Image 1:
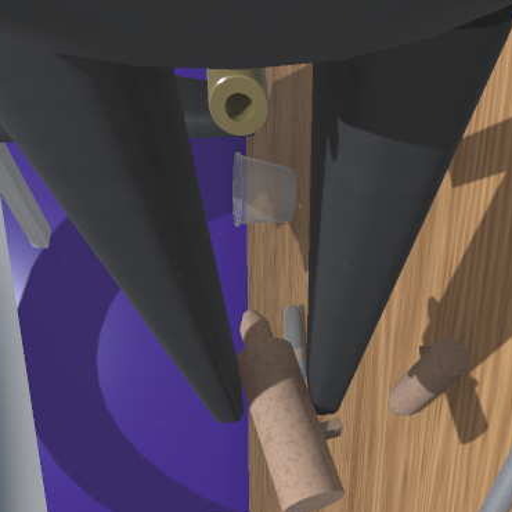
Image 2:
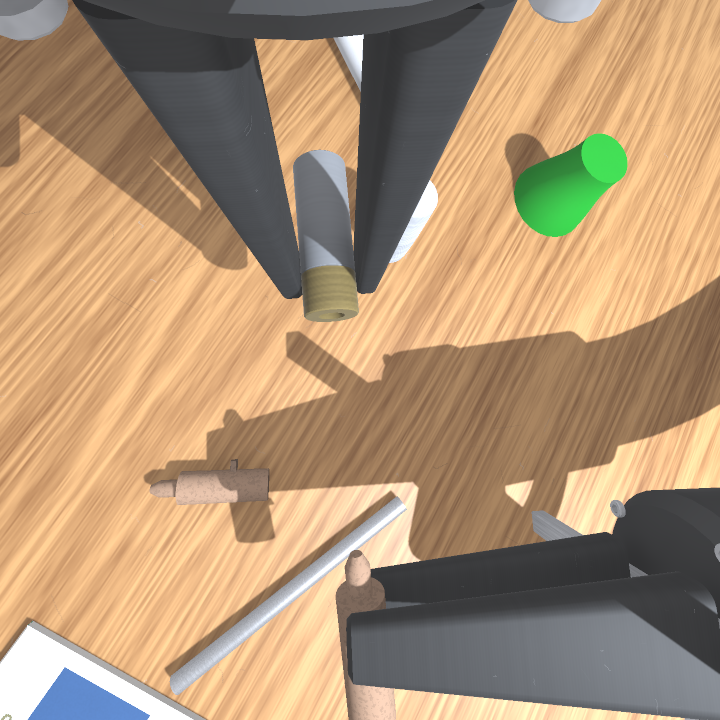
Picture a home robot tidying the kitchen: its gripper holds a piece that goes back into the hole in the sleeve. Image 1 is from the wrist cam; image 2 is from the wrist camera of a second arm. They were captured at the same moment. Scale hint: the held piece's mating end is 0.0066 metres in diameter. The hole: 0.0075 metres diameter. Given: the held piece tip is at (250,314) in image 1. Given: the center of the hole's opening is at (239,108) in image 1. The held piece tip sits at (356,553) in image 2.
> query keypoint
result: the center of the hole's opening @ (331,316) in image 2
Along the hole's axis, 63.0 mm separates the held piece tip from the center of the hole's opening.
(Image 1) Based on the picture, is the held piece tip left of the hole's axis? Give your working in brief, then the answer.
Tip at (250,314), hole at (239,108)
Gap along the axis ≈ 63.0 mm
Pushed straight in, it lands at (233,103)
Its miss has a component of 5.3 px left
Scale that way ≈ 3.92 px/mm
Offset = 5.3 / 3.92 = 1.4 mm
Answer: Yes

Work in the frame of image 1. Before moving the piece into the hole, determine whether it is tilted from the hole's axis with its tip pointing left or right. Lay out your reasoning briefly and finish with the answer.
Tip at (250,314)
30 mm back along its center line: (290,434)
If it were straight, that would be at (259,440)
The difference has a component of 31.3 px right
At about 4.89 px/mm, that's 31.3 / 4.89 = 6.4 mm
Its tail end leans asin(6.4 / 30) = 12° that way, so its tip points left
Answer: Left

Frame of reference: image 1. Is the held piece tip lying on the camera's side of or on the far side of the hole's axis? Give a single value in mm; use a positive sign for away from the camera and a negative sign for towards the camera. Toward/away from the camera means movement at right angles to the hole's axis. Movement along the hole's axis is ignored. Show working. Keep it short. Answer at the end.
Image 1: tip at (250,314), hole at (239,108)
Image 2: tip at (356,553), hole at (331,316)
Let g be the gap along the axis, d the offset away from image 1's camera, and s the offset to the right in image 1
s ≈ -1.3 mm
In image 1 it looks 36.3 mm out along the axis: 0.59 g + 0.81 d + 0.01 s = 36.3
In image 2 it looks 61.0 mm out along the axis: 0.97 g + 0.23 s = 61.0
Solving: g = 63.2 mm, d = -1.2 mm
Answer: -1.2
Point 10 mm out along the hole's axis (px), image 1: (241,137)
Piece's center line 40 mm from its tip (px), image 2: (370,695)
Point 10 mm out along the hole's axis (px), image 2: (334,350)
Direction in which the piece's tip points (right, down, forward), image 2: [-0.10, -0.99, -0.09]
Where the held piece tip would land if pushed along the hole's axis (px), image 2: (335,314)
